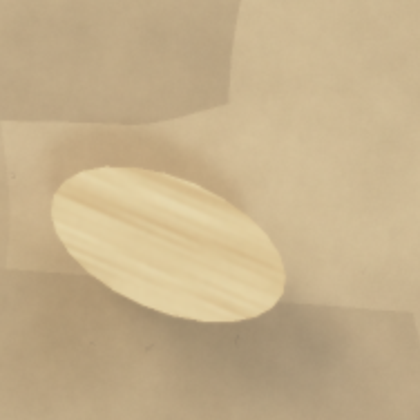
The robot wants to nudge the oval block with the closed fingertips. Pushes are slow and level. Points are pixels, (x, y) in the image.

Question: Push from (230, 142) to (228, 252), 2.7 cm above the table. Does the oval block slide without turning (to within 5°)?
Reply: No.

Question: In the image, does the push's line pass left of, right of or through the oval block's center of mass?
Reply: Right of it

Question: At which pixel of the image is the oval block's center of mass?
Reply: (165, 243)

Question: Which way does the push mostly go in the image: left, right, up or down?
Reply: down
